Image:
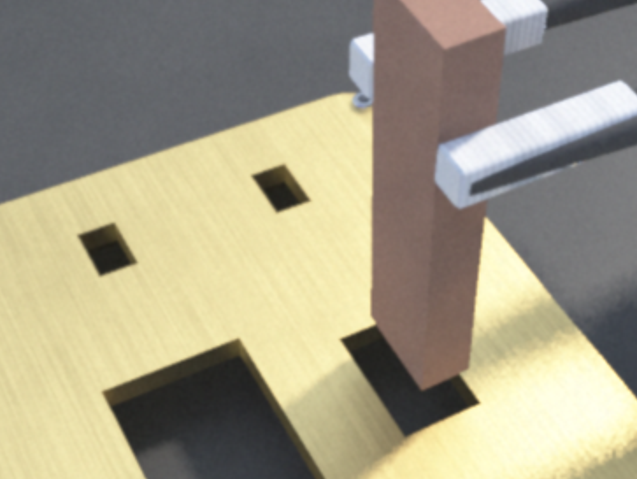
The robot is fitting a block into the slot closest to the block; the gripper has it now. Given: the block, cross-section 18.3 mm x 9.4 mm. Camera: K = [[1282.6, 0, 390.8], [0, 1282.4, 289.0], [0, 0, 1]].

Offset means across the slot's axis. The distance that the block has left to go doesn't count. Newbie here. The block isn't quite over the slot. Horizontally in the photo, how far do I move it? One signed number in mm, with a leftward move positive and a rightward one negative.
+1.3 mm

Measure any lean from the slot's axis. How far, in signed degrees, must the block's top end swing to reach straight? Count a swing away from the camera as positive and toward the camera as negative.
+2°

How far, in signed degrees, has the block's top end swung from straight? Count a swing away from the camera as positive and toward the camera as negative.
-2°

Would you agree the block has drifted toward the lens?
No
